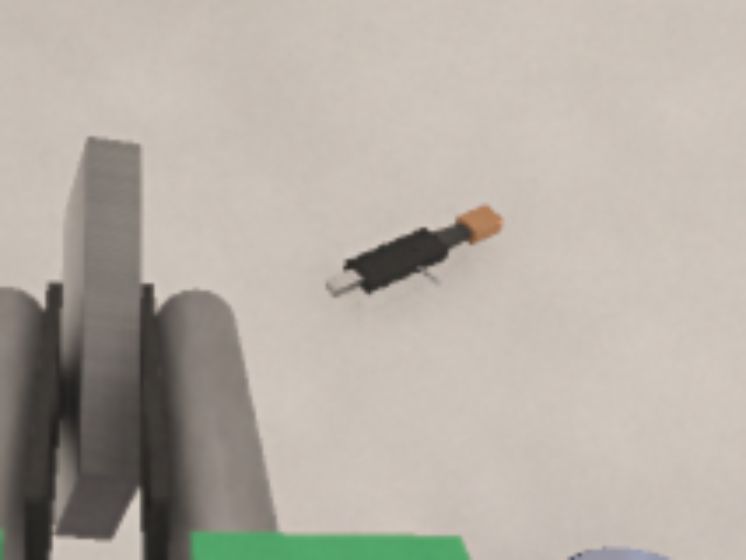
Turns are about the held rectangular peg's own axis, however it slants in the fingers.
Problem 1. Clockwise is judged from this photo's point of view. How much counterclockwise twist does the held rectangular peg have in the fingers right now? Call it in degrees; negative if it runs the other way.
-11
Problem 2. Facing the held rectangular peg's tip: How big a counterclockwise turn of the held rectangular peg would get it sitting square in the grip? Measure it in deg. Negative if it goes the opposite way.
-11
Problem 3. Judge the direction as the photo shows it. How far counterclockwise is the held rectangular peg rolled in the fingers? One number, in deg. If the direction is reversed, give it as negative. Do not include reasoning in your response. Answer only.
-11
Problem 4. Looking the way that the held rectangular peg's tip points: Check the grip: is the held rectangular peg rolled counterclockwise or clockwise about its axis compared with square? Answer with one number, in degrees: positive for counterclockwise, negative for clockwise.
-11
